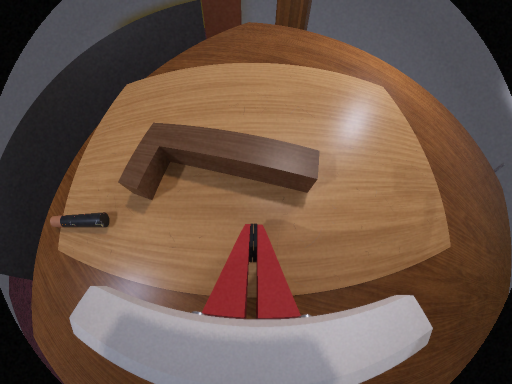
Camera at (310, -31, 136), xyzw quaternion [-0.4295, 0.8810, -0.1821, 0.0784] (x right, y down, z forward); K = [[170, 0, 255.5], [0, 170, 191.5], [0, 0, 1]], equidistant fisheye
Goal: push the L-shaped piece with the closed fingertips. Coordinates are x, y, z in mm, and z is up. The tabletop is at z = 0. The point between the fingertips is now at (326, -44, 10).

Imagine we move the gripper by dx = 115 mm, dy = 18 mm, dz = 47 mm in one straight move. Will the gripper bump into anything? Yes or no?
No
